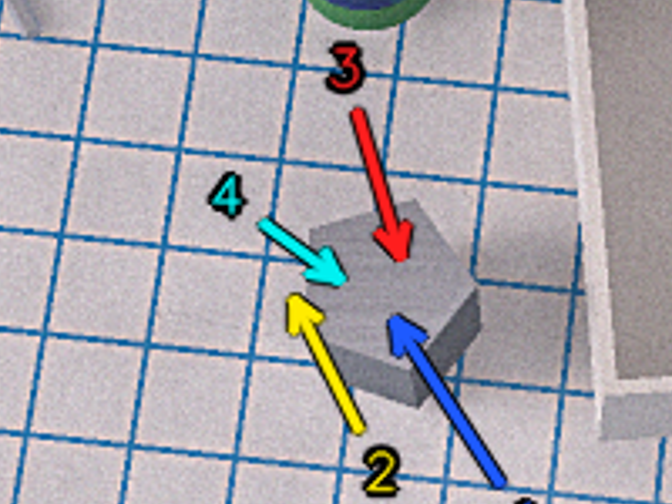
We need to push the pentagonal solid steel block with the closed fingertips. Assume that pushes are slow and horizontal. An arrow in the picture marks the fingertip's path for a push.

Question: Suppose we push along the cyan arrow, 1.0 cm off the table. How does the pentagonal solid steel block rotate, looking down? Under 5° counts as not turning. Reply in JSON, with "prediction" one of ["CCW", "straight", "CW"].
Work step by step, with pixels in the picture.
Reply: The push goes from [264, 224] to [338, 278].
In the picture, it goes mostly right.
The center of mass is at [388, 306]. Projected to the push's height, it's at [391, 317].
The push's line passes through the center of mass.
Pushing right, through the center of mass, slides it with almost no turn.
Answer: {"prediction": "straight"}
